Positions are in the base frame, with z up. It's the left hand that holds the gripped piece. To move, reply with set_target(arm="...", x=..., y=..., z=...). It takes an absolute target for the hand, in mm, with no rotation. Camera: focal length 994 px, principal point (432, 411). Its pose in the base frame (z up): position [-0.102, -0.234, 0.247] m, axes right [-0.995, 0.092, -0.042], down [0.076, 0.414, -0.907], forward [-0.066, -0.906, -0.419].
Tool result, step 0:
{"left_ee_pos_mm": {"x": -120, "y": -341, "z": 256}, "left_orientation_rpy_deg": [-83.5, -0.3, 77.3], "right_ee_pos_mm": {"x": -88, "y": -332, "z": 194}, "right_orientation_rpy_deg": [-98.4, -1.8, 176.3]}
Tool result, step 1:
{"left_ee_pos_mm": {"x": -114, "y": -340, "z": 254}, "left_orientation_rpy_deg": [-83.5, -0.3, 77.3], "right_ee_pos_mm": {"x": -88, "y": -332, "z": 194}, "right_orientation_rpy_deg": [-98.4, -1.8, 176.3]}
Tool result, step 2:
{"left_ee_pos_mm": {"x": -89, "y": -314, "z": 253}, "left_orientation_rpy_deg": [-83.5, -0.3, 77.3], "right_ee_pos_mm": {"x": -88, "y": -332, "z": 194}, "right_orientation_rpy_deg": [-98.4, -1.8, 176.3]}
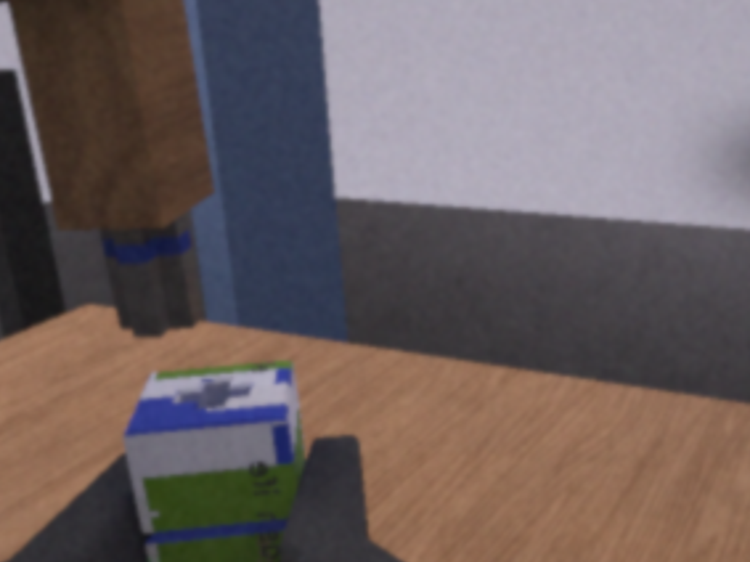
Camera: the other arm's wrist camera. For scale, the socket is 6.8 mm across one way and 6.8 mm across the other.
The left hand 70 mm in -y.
set_target(arm="left", x=-89, y=-384, z=253)
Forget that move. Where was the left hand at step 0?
{"x": -120, "y": -341, "z": 256}
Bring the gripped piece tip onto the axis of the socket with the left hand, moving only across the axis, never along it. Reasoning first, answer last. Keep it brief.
Now at {"x": -89, "y": -314, "z": 253}
Move by {"x": -1, "y": -11, "z": 0}
x: -89 - 1 = -90
y: -314 - 11 = -325
z: 253 + 0 = 253
Answer: set_target(arm="left", x=-90, y=-325, z=253)
